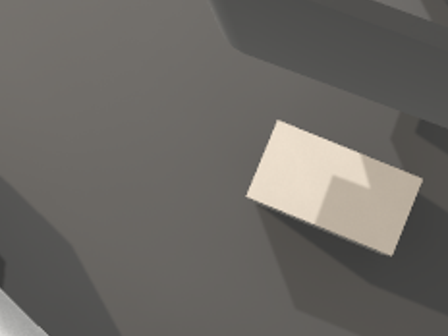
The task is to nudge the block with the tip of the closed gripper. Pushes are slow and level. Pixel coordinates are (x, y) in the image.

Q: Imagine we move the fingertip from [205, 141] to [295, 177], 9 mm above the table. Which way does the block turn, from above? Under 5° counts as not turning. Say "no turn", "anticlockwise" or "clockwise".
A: no turn
